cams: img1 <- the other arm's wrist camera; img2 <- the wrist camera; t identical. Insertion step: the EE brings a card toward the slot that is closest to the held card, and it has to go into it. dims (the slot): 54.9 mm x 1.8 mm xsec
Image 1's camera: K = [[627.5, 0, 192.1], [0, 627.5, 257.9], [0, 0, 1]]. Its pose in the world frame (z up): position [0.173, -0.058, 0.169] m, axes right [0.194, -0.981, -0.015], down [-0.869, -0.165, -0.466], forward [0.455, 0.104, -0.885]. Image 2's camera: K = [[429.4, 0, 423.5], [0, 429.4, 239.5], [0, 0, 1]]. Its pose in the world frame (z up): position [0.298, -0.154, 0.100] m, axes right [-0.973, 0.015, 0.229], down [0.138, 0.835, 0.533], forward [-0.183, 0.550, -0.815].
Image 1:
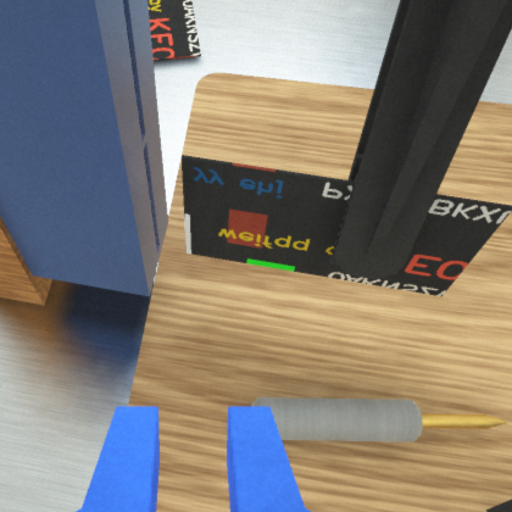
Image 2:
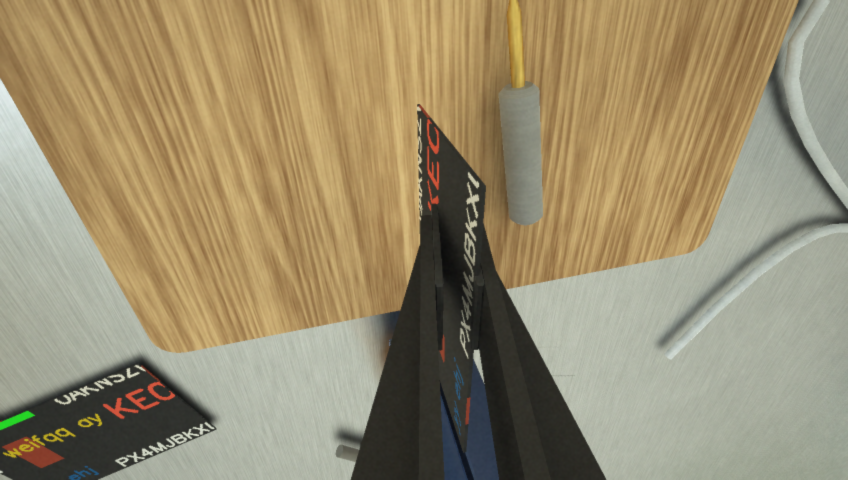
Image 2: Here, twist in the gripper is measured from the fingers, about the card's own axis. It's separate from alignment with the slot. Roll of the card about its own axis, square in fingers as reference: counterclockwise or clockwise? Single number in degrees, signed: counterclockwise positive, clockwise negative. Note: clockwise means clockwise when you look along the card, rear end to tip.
13
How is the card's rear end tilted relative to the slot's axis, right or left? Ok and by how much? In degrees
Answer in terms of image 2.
0°
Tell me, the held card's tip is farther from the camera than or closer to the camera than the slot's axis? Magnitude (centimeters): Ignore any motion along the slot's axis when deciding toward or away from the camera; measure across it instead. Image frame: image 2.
0.23 cm farther
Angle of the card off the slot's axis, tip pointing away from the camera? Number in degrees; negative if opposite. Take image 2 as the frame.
0
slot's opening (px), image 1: x=152, y=204
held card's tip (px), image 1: x=184, y=210
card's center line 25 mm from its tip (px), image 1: x=265, y=223
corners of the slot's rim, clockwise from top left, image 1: x=146, y=146, x=158, y=244, x=157, y=249, x=144, y=151
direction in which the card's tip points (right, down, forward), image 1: [-0.98, -0.17, 0.11]
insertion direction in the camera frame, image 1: [-0.98, -0.17, 0.11]
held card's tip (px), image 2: x=440, y=379
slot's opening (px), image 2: x=446, y=402
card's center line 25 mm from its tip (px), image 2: x=441, y=326
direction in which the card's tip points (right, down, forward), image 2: [0.01, 0.84, 0.55]
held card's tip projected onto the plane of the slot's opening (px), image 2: x=440, y=396
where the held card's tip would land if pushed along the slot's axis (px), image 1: x=154, y=205
